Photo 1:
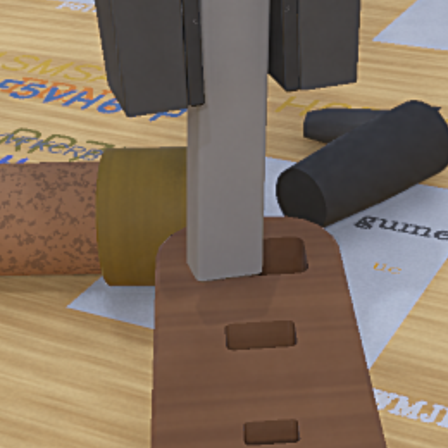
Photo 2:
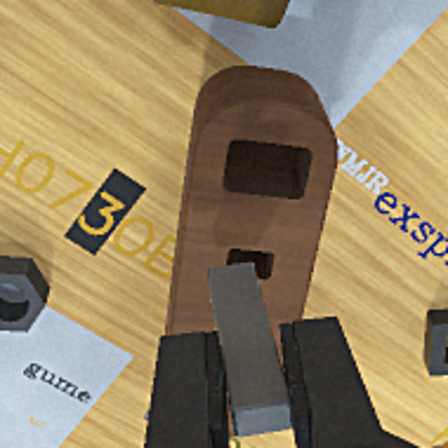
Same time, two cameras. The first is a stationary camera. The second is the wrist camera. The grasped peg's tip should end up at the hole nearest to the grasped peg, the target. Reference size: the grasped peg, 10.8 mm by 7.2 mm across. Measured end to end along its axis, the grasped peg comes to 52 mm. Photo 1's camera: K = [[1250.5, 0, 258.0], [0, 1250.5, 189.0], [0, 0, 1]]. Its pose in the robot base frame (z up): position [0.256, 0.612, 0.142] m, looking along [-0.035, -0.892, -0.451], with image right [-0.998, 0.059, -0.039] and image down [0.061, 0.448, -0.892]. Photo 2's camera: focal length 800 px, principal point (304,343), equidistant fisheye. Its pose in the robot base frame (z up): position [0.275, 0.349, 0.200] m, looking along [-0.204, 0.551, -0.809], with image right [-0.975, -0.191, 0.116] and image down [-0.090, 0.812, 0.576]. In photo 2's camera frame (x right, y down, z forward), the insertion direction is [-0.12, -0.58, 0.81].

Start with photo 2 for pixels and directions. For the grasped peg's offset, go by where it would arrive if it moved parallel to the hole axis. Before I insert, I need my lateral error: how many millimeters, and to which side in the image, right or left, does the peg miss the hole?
4.5 mm, left

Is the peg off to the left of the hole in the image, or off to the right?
It's off to the left.

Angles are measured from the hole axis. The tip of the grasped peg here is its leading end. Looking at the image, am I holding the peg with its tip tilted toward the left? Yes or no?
Yes

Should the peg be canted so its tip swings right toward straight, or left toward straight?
Right

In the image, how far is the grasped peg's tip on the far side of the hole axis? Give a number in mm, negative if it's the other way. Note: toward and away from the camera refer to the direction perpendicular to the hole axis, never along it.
-3.5

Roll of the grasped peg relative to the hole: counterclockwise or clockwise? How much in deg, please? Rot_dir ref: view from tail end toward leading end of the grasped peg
14.2° counterclockwise

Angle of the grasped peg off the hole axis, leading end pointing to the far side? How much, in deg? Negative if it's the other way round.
0.2
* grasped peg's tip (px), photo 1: (224,269)
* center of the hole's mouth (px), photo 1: (260,334)
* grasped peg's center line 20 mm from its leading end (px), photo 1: (226,154)
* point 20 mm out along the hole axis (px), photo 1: (255,226)
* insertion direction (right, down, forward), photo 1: [0.04, 0.89, 0.45]
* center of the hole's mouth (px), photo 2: (249,264)
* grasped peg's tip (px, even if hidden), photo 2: (231,276)
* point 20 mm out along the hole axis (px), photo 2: (254,308)
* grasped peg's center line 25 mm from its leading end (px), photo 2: (244,337)
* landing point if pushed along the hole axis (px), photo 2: (229,253)
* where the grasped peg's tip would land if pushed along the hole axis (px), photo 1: (227,328)

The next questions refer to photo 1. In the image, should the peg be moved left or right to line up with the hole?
Right

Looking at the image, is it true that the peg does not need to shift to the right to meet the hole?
No
